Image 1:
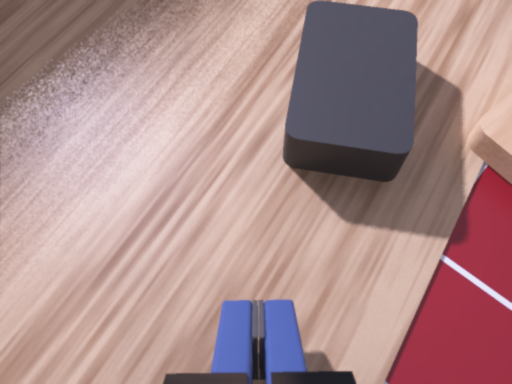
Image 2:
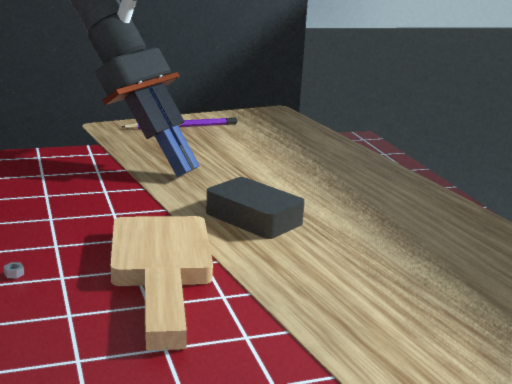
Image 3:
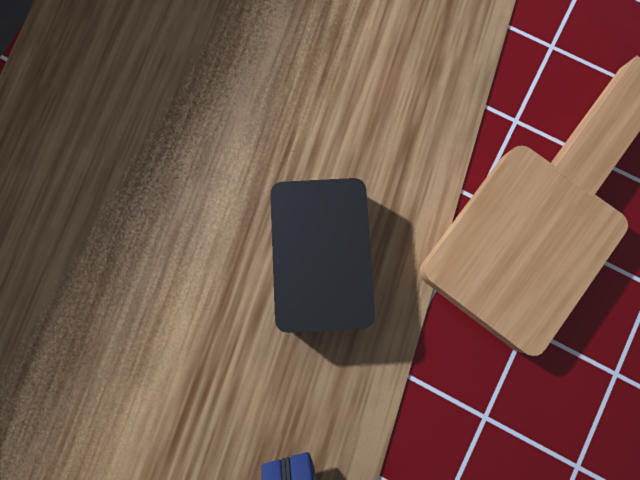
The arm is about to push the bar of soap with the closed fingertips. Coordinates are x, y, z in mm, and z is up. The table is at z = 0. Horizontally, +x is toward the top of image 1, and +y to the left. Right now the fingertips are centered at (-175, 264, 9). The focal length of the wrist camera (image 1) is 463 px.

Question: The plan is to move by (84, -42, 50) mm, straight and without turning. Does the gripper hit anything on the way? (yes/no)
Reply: no
